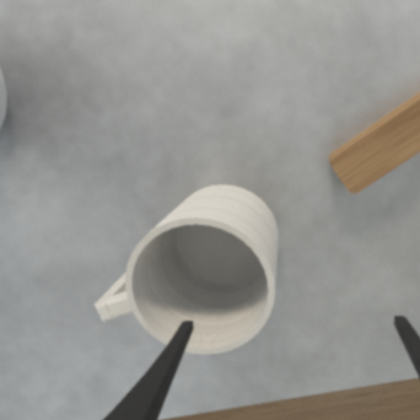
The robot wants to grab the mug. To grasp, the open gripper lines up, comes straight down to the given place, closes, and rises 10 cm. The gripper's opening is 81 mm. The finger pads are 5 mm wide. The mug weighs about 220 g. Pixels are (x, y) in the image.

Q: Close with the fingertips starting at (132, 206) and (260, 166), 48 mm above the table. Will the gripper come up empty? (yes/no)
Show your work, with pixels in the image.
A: Way in: clear.
Between the pads: nothing. They close 6 mm to the side of it.
Answer: yes
